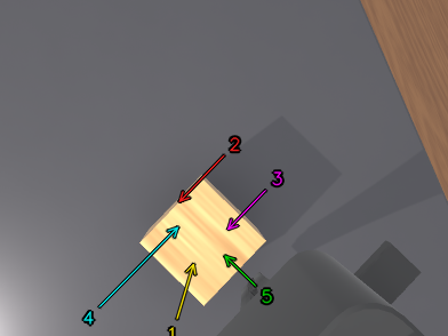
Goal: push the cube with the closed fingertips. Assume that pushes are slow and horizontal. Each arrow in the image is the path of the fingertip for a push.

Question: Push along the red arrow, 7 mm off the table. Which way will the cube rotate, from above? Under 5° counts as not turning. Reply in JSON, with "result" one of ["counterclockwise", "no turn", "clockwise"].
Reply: {"result": "counterclockwise"}
